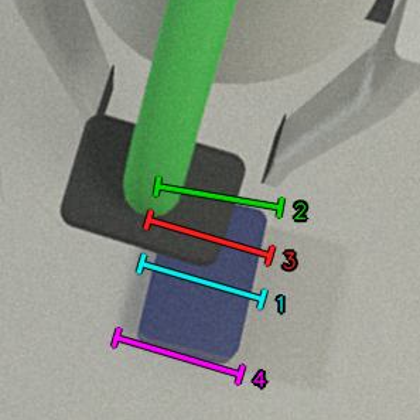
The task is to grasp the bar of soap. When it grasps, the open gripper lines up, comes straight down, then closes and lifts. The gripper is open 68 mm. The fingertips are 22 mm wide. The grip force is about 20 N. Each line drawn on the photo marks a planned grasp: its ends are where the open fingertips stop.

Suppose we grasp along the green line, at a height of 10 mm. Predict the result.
It slips out as the fingers close.
